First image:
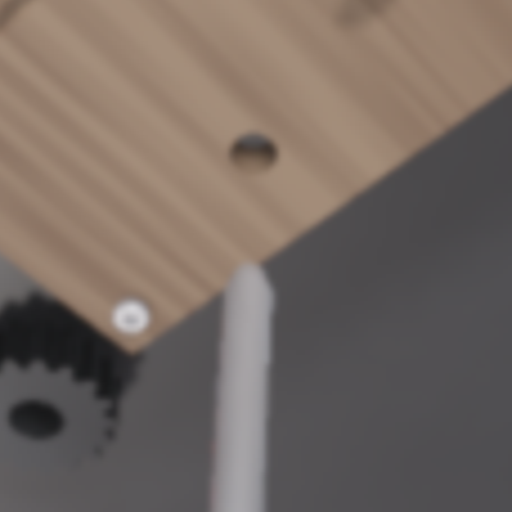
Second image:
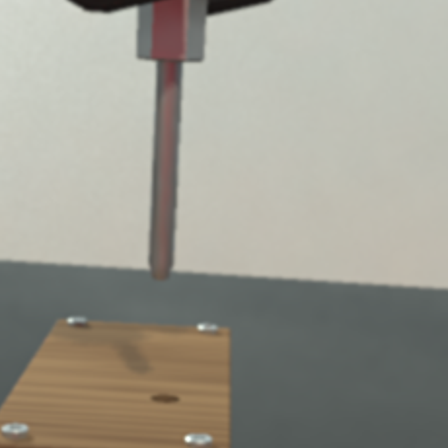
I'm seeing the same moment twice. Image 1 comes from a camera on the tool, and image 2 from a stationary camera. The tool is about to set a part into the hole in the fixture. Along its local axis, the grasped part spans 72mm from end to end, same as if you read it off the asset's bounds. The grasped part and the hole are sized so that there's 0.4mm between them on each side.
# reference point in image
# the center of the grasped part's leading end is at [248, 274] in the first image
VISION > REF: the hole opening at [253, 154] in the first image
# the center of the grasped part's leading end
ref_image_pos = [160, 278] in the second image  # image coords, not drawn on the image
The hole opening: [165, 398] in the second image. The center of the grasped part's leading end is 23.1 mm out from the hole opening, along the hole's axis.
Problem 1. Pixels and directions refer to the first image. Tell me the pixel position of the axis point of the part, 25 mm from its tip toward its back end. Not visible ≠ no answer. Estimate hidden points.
[239, 454]
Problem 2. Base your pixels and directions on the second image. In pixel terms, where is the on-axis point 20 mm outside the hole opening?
[169, 296]
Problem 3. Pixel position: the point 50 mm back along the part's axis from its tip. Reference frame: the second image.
[172, 9]
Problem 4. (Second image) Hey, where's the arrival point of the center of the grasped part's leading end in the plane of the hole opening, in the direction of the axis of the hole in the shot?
[155, 396]
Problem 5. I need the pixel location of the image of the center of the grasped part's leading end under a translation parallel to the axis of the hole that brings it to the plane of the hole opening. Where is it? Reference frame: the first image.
[250, 136]
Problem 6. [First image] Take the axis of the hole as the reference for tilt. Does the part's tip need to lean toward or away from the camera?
It needs to lean away from the camera.
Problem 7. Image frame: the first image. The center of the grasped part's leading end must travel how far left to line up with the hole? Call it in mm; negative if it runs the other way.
-0.4
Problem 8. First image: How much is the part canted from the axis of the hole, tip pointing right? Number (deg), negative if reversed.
2
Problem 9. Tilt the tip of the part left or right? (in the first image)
Left
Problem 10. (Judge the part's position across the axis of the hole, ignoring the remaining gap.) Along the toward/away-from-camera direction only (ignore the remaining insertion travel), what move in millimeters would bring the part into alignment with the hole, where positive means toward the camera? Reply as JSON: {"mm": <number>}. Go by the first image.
{"mm": -2.3}
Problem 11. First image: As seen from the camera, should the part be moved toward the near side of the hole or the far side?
far
